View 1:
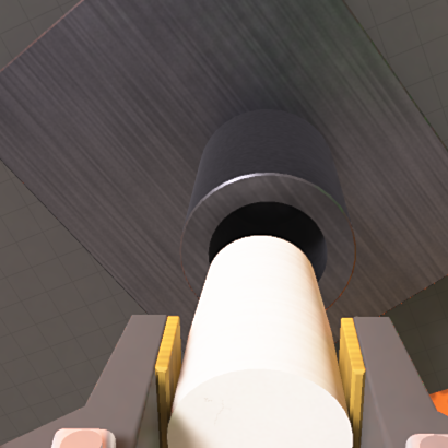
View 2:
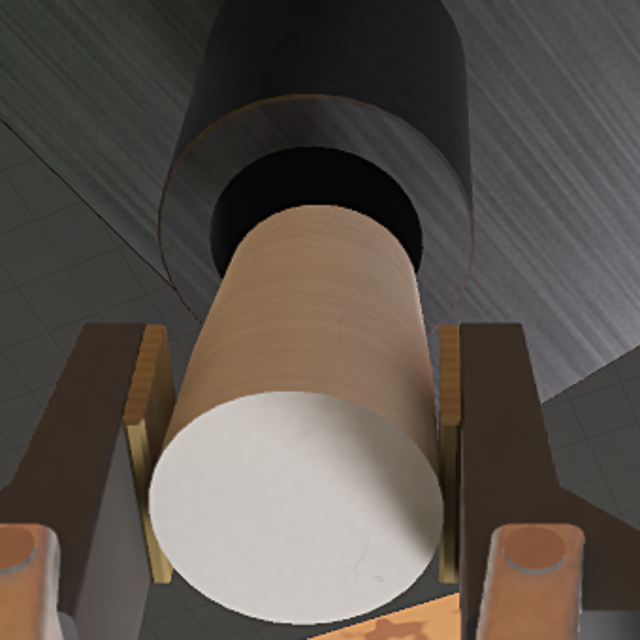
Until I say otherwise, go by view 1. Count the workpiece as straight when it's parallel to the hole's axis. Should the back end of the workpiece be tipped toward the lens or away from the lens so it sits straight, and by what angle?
Toward the lens, 3°
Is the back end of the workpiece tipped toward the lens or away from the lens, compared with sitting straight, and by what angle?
Away from the lens, 3°
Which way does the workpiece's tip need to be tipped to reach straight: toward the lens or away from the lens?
Away from the lens, by 3°.
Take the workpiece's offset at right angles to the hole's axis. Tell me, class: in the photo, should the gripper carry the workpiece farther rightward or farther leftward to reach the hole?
It should carry it farther rightward.
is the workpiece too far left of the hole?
yes
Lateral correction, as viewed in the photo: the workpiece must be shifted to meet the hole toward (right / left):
Right
